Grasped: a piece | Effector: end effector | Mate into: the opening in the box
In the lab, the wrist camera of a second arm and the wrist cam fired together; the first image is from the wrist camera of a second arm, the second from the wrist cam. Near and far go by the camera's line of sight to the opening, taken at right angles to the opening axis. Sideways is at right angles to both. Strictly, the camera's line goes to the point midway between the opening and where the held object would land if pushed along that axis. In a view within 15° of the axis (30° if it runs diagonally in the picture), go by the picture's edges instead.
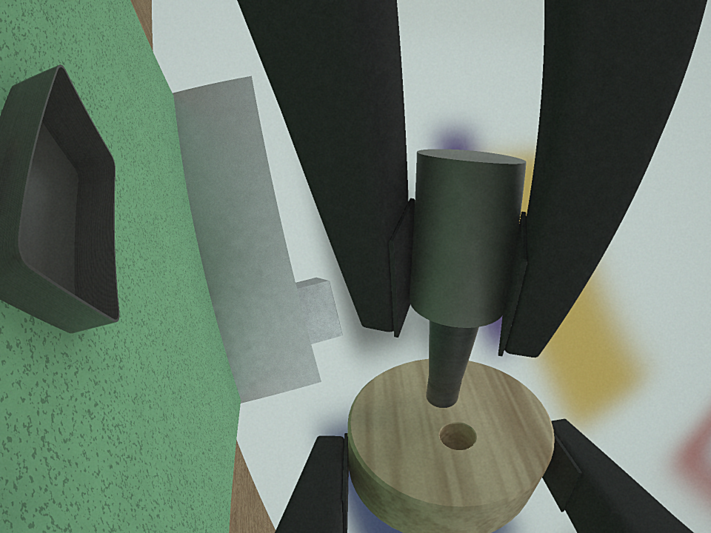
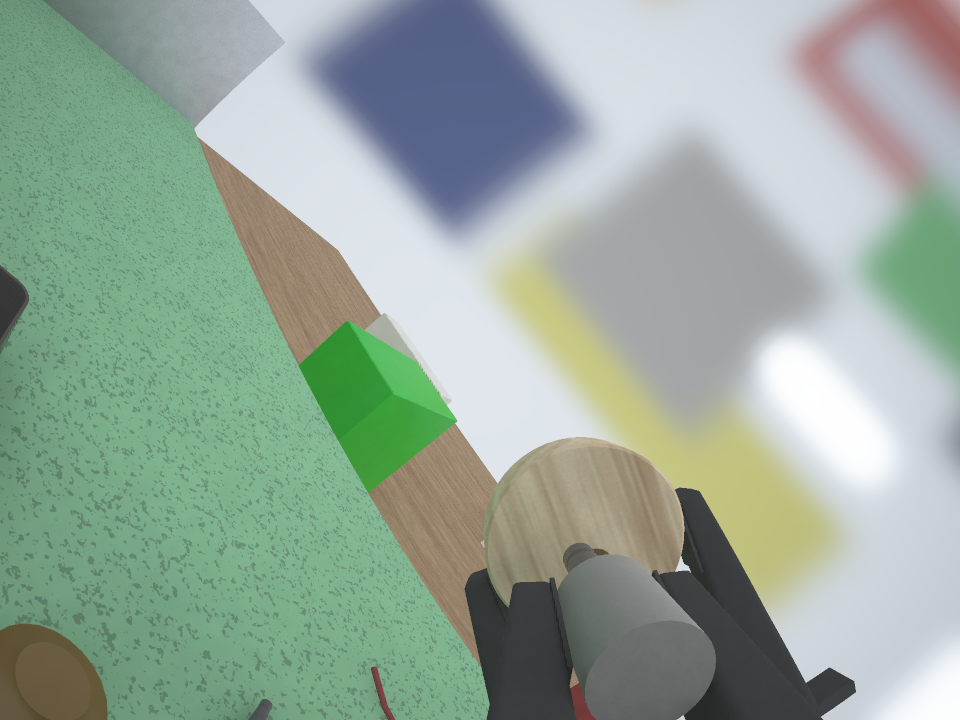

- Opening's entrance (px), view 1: [457, 435]
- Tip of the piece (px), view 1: [441, 397]
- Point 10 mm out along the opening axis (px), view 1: [465, 406]
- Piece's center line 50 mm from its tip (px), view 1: [469, 183]
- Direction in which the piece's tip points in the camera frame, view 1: [0.00, 0.92, 0.40]
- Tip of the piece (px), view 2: [578, 557]
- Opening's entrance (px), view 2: [595, 564]
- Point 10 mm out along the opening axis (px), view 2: [604, 578]
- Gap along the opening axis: 6.9 mm
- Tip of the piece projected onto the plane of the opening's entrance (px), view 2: [573, 548]
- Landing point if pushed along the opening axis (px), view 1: [438, 417]

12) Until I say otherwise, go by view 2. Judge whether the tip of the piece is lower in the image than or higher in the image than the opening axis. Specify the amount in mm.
Higher, 4.9 mm

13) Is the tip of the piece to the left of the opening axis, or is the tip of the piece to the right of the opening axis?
Left

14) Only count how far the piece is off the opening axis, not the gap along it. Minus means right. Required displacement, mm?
-5.9 mm
